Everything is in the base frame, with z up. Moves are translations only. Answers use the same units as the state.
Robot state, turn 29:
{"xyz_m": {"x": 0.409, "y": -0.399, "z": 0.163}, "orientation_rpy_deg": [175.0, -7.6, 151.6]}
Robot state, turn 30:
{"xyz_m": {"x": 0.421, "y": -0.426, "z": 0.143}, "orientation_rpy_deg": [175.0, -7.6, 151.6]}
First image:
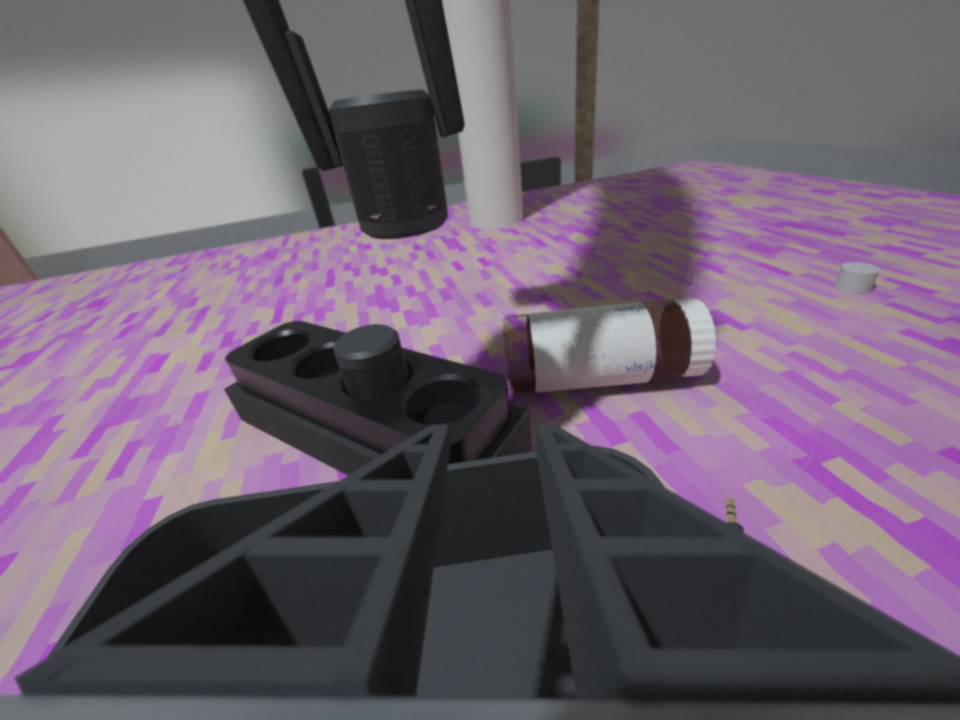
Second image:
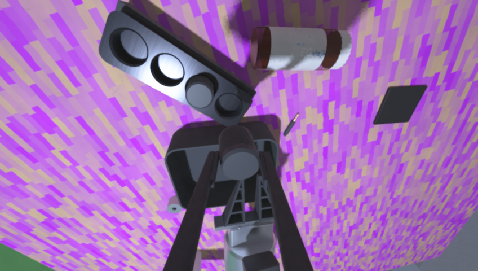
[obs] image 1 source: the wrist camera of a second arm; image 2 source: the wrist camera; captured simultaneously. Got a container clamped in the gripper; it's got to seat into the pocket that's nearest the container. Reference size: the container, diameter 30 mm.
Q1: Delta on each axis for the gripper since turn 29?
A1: {"x": 0.012, "y": -0.027, "z": -0.020}
